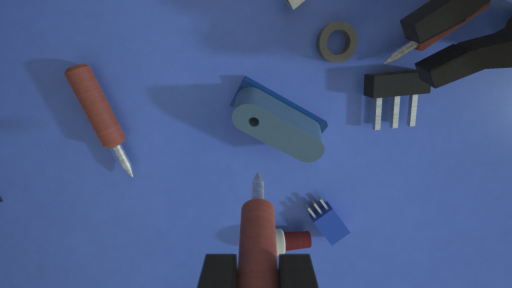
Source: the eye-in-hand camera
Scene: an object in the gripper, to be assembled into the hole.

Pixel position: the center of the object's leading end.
(257, 172)
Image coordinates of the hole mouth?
(253, 122)
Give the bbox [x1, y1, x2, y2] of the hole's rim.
[248, 117, 259, 126]
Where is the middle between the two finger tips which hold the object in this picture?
(257, 269)
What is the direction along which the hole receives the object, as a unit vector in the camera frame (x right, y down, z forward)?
[0.05, -0.58, 0.81]
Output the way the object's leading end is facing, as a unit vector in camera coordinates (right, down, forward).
[0.00, -0.57, 0.83]
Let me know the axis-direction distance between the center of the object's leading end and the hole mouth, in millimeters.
35 mm
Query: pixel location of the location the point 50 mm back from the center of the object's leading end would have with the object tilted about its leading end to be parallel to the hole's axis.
(250, 269)
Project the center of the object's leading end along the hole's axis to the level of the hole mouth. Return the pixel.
(260, 131)
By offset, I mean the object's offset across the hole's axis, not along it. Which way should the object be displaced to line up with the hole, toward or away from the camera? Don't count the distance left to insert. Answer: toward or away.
toward
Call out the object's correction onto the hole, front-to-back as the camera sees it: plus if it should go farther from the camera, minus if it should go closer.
-6 mm
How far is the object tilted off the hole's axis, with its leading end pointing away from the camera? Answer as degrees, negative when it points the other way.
1
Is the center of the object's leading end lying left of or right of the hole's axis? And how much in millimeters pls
right, 5 mm
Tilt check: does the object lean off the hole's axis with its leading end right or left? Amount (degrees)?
left, 3°
